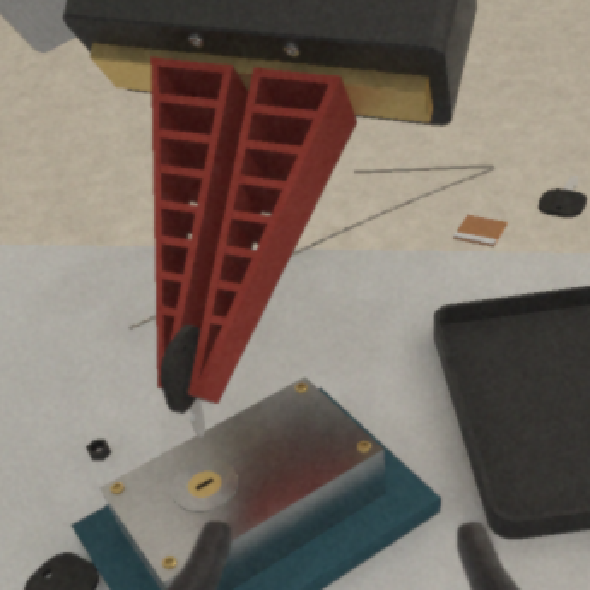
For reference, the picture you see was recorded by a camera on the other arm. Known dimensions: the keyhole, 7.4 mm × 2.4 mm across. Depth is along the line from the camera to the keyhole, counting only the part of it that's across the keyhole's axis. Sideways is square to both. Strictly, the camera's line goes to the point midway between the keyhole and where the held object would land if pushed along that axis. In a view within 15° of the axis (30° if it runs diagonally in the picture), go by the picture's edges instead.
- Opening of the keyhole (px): x=204, y=484
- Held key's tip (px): x=200, y=435
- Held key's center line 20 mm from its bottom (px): x=191, y=395
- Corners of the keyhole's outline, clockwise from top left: x=194, y=487, x=211, y=477, x=214, y=481, x=197, y=490
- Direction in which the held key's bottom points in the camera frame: [0.02, 0.65, 0.76]
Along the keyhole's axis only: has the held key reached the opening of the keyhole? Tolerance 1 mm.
No
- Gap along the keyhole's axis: 15.5 mm
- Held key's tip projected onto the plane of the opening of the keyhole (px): x=209, y=462
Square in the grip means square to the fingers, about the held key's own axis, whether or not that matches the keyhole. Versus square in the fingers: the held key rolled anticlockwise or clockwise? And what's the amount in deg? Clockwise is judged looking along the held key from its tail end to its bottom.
Can't tell exactly from this view: probably between 6° clockwise and 24° anticlockwise. I'd look again from closer, or from another side.
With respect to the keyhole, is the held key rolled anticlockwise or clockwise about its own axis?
Anticlockwise
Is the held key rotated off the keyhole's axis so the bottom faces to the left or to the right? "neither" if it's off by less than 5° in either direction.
neither
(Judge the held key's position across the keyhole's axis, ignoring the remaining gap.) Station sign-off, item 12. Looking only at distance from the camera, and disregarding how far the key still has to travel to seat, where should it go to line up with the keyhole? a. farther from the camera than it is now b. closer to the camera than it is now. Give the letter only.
b
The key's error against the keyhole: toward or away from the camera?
Away
